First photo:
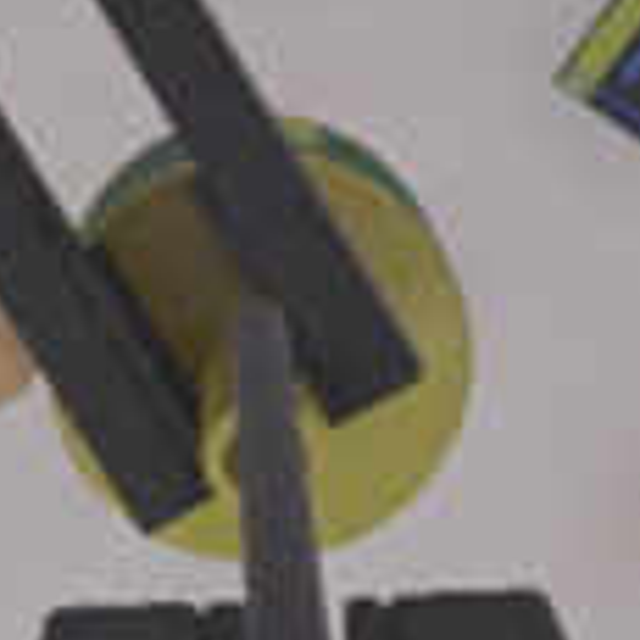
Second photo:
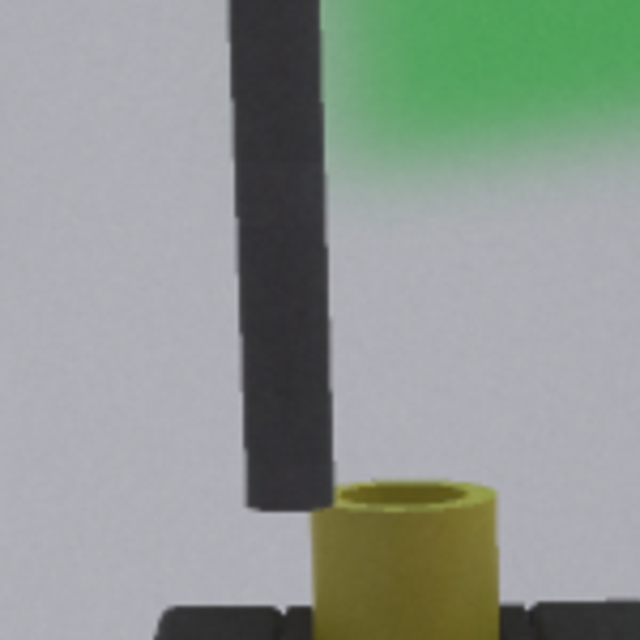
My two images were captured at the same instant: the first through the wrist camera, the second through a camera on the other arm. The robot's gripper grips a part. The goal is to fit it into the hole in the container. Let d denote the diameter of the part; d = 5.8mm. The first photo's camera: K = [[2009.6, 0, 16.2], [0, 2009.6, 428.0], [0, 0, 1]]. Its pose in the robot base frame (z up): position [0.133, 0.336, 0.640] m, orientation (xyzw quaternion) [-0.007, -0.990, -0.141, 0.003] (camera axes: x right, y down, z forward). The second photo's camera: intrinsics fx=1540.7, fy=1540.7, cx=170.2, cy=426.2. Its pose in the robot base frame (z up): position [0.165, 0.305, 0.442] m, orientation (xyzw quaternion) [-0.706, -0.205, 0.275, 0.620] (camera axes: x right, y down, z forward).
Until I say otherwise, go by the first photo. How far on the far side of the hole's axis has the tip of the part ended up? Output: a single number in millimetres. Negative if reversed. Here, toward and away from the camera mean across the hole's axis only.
-16.4
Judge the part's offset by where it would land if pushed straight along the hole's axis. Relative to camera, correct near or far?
Far
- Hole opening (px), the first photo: [266, 460]
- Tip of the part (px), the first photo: [257, 323]
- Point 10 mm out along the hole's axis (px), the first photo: [268, 490]
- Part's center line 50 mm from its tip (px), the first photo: [272, 474]
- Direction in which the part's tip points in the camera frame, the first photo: [0.09, -0.31, 0.95]
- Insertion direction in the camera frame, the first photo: [0.09, -0.31, 0.95]
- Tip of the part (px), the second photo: [290, 504]
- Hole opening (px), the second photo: [402, 494]
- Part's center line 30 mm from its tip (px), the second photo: [274, 33]
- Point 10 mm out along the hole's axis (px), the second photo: [399, 359]
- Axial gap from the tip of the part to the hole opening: 2.0 mm
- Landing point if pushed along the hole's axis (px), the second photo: [291, 534]
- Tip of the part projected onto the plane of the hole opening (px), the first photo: [256, 318]
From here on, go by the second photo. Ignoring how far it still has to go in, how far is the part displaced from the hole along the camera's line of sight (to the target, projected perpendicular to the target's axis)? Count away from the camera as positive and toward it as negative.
-14.5 mm
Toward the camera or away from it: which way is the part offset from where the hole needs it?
Toward
